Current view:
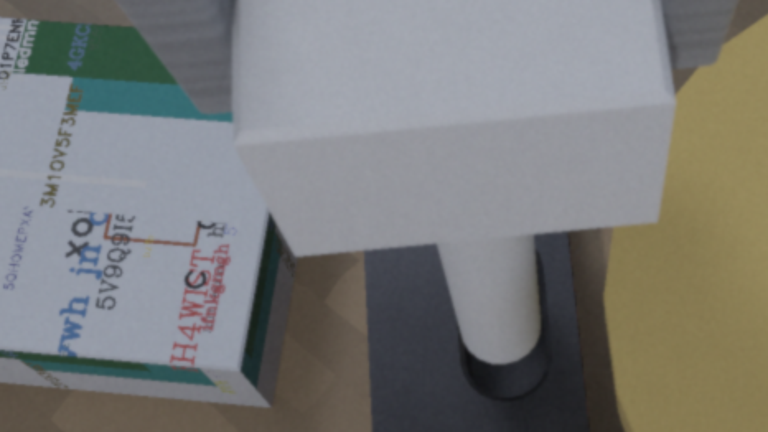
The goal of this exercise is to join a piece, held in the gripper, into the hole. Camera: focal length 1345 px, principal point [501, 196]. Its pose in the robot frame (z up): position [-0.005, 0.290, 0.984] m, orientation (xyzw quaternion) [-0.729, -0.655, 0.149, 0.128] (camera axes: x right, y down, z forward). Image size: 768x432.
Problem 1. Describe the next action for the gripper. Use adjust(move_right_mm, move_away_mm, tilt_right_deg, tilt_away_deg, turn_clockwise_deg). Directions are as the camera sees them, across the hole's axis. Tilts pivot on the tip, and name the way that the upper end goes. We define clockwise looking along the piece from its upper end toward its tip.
adjust(0.0, -0.1, 0, 0, 0)
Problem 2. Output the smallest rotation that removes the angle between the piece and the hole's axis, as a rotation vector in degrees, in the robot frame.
[0, 0, 0]
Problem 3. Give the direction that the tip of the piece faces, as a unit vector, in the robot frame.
[0.00, 0.00, -1.00]
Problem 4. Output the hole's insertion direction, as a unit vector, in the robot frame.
[0.00, 0.00, -1.00]
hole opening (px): [502, 313]
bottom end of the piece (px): [496, 279]
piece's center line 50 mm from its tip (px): [477, 164]
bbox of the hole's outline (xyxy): [459, 235, 546, 395]
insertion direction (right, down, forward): [0.05, 0.38, 0.92]
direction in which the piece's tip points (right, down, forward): [0.05, 0.38, 0.92]
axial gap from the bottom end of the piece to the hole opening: 20 mm
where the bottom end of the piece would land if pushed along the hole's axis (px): [502, 313]
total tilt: 0 degrees
